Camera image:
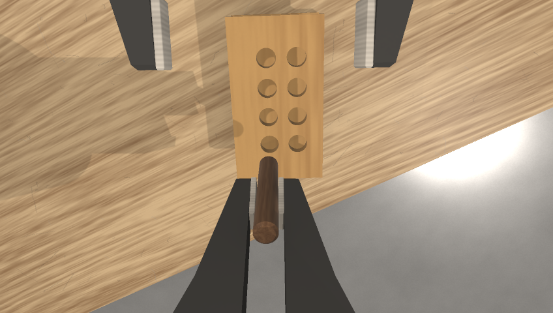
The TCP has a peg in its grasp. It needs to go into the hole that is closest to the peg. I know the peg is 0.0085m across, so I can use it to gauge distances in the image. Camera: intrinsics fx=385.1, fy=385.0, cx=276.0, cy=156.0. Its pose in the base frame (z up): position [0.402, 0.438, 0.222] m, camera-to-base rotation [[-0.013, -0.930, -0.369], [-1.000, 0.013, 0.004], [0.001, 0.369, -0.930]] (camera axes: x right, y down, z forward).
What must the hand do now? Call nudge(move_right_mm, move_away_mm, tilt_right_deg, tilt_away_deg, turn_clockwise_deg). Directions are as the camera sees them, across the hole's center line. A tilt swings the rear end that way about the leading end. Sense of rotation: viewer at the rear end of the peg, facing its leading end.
nudge(0.0, 0.1, 0, 0, 0)

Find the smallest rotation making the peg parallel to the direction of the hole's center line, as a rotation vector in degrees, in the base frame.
[0, 0, 0]

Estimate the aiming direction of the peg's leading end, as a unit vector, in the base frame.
[0.00, 0.00, -1.00]

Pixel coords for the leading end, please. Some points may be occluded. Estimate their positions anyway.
(268, 163)

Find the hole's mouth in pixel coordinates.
(269, 144)

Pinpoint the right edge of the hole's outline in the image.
(278, 144)

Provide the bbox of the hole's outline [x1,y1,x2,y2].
[260, 135, 278, 152]

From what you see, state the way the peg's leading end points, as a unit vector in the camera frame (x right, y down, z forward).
[0.00, -0.37, 0.93]

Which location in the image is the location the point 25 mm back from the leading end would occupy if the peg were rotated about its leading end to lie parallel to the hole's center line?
(267, 187)

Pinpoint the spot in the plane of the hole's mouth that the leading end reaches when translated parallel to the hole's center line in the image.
(269, 144)

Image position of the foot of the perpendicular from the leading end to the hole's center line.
(268, 164)
